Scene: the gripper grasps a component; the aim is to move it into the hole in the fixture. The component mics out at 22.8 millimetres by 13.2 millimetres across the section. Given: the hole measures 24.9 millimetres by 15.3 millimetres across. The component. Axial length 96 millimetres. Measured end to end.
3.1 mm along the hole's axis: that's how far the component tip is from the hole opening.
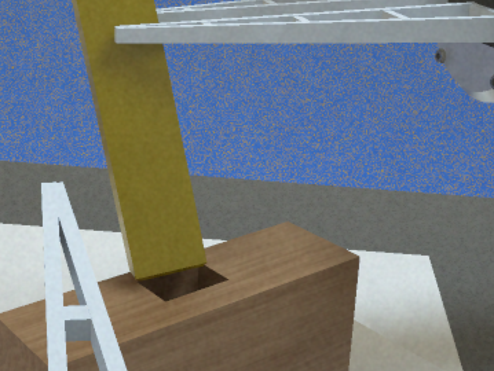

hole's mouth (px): (182, 280)
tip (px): (168, 269)
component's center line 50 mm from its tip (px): (136, 115)
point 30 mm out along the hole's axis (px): (184, 193)
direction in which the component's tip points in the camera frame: [0.21, 0.97, 0.13]
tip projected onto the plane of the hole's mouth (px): (167, 278)
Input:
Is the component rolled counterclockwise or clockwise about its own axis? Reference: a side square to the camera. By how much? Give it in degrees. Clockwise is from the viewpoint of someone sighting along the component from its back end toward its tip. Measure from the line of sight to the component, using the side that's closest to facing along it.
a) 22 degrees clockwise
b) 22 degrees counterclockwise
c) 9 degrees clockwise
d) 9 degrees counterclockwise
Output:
d
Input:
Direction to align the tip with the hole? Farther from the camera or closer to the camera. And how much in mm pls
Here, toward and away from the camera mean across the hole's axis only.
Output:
closer, 1.2 mm
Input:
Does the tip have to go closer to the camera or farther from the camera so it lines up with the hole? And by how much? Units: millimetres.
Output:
closer, 1.2 mm
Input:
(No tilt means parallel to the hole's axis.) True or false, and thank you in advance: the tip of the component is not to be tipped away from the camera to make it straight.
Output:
False
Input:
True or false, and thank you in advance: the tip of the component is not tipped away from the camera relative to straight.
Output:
True
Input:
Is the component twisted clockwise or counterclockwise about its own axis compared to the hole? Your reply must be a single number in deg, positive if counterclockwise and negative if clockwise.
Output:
-24
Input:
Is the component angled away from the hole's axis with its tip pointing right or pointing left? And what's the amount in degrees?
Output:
right, 12 degrees
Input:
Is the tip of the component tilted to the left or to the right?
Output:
The tip is tilted to the right.
